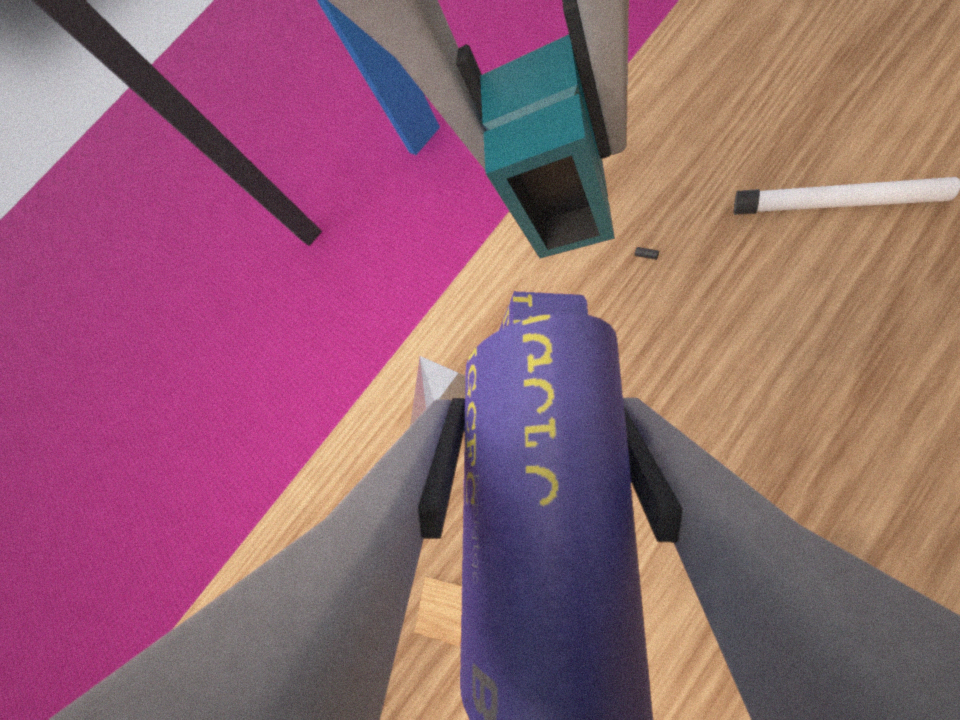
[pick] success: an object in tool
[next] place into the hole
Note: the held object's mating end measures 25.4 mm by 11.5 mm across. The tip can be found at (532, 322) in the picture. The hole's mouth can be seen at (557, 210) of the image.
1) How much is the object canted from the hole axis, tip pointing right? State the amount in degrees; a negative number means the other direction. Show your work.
Tip at (532, 322)
50 mm back along its center line: (542, 639)
If it were straight, that would be at (558, 641)
The difference has a component of 16.4 px left
At about 6.94 px/mm, that's 16.4 / 6.94 = 2.4 mm
Its rear end leans asin(2.4 / 50) = 3° that way, so its tip points right
Final answer: 3
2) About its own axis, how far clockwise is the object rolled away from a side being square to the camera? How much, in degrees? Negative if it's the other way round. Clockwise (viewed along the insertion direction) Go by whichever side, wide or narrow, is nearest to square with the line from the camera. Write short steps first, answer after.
Across its tip, its midline runs from (502, 321) to (561, 324)
Square to the camera, that would run from (501, 324) to (562, 321)
So it's rolled about 13° clockwise
Final answer: 13
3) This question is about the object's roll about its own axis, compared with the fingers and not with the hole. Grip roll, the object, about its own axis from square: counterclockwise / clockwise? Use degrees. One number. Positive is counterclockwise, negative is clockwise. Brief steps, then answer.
Across its tip, its midline runs from (502, 321) to (561, 324)
Square in the fingers, that would run from (501, 323) to (562, 322)
So it's rolled about 10° clockwise
Final answer: -10
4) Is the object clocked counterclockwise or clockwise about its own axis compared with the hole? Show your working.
Across its tip, its midline runs from (502, 321) to (561, 324)
Matched to the hole, that would run from (504, 327) to (561, 318)
So it's rolled about 31° clockwise
Final answer: Clockwise
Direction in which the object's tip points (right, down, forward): [0.01, -0.95, 0.30]
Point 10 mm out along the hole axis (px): (562, 254)
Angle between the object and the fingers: 53 degrees
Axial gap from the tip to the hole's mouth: 23.8 mm
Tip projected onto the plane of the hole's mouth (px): (523, 212)
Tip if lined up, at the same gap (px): (570, 320)
